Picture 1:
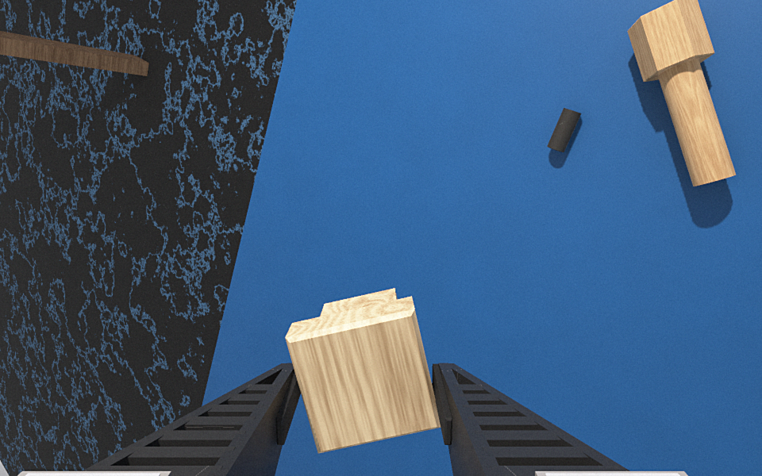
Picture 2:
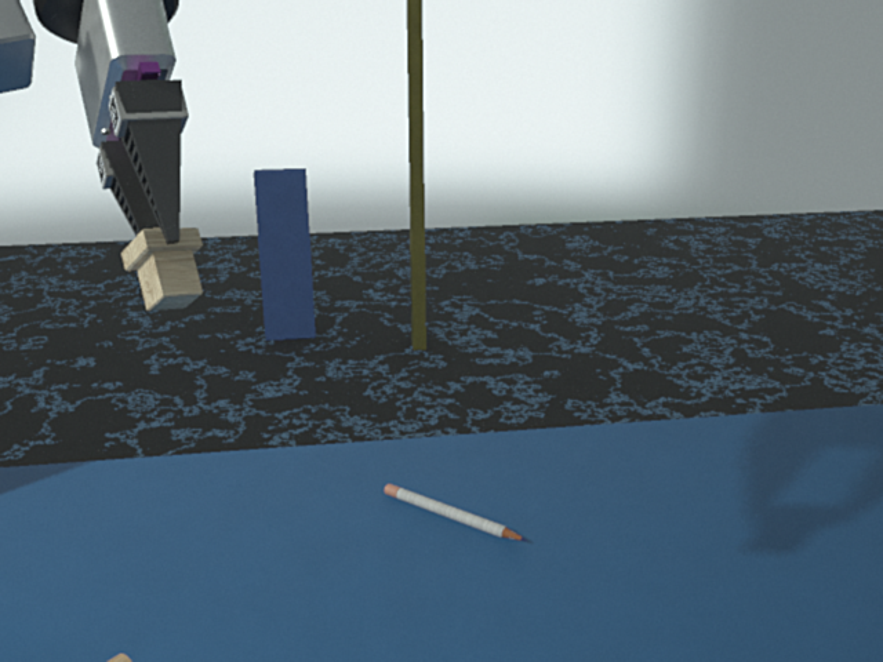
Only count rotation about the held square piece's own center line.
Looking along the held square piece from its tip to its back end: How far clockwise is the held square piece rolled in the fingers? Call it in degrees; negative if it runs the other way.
13

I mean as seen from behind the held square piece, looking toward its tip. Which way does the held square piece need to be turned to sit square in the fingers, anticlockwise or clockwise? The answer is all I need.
clockwise

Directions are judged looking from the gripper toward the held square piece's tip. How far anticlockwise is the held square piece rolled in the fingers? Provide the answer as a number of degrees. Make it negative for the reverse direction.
13
